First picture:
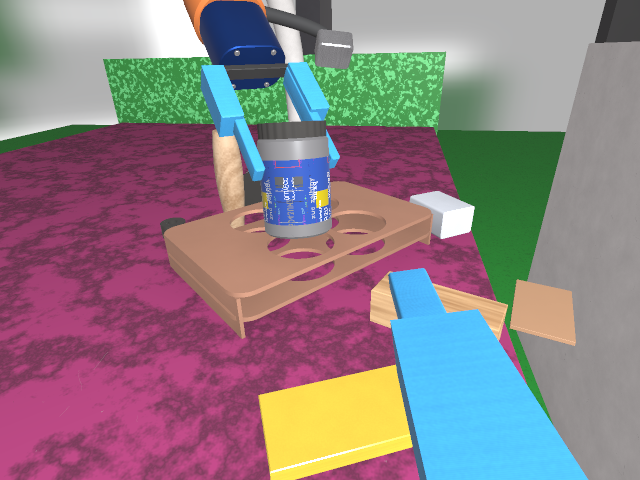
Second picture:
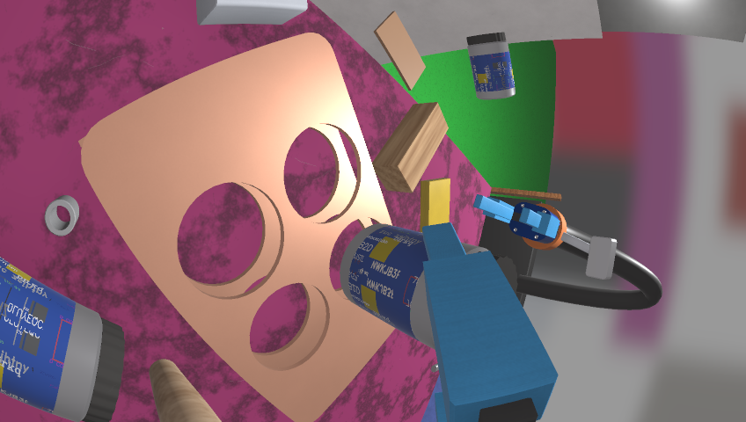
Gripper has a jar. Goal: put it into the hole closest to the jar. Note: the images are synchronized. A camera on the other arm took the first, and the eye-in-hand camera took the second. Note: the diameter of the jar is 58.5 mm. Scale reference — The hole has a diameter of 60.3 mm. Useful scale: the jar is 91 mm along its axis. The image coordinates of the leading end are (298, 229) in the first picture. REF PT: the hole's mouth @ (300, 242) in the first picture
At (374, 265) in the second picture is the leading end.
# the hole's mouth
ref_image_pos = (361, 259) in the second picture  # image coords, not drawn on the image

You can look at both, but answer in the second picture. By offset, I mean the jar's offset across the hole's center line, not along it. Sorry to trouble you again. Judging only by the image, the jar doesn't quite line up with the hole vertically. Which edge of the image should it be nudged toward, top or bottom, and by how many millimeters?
Top, 1.2 mm
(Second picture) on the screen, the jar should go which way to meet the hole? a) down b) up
b
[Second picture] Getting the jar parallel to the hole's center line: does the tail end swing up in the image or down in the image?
Up
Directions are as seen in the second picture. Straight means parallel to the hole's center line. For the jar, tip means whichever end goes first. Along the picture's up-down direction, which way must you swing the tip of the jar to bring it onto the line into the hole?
Downward
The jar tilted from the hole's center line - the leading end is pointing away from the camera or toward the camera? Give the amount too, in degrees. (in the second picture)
Away, 9 deg
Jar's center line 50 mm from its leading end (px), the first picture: (294, 172)
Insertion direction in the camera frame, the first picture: [0.02, 0.90, 0.44]
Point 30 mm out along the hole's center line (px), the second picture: (395, 270)
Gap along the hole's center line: 12.2 mm
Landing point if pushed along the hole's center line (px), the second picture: (361, 261)
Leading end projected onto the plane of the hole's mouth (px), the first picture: (299, 242)
